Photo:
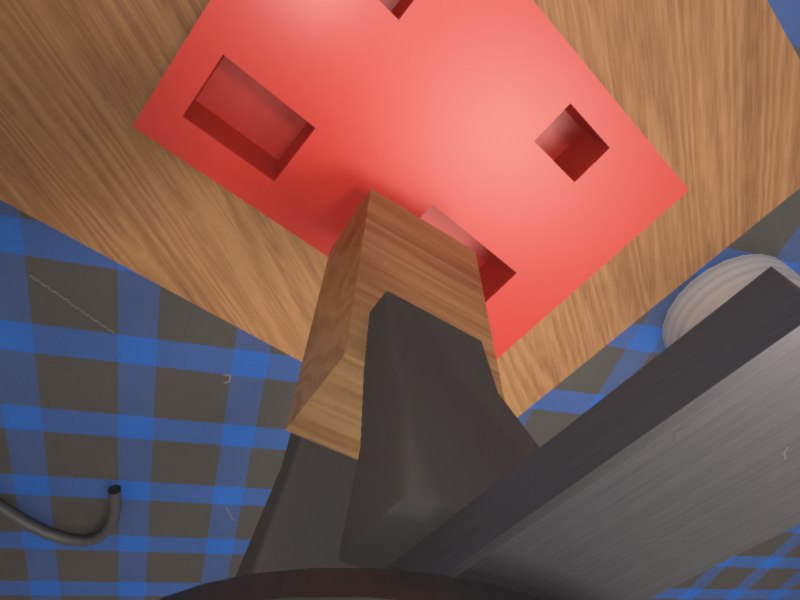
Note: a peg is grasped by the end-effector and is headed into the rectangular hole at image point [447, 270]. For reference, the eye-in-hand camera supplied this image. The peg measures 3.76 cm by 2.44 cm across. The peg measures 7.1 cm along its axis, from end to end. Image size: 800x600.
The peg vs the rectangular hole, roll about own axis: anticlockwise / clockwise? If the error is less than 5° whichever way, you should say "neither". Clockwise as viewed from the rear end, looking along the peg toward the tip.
Anticlockwise

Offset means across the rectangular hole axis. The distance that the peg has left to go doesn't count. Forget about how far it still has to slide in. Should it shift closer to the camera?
No

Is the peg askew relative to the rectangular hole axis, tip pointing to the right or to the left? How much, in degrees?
Right, 9°

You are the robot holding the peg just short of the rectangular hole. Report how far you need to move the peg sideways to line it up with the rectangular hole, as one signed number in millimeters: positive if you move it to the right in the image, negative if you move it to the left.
+11.6 mm

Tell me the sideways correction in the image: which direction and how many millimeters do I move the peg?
Right, 11.6 mm

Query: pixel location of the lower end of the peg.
[402, 250]

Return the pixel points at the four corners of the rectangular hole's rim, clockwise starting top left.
[432, 204], [516, 272], [460, 326], [374, 267]

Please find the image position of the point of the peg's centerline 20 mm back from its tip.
[401, 287]

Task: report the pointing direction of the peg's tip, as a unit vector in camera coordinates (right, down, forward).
[0.02, -0.58, 0.81]

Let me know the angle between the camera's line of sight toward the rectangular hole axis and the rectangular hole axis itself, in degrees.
33°

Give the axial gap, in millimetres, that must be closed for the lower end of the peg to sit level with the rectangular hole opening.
12.3 mm

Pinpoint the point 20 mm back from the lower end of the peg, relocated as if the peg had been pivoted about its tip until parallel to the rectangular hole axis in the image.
[412, 284]

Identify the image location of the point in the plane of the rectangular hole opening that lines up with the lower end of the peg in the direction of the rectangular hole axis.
[397, 233]
